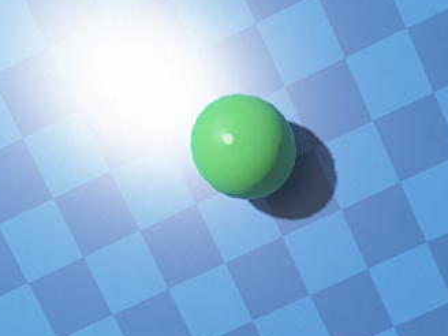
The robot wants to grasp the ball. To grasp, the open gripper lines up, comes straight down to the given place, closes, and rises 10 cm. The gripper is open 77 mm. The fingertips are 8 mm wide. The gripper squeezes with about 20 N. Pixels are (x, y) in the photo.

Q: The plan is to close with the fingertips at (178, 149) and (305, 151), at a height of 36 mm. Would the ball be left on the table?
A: No
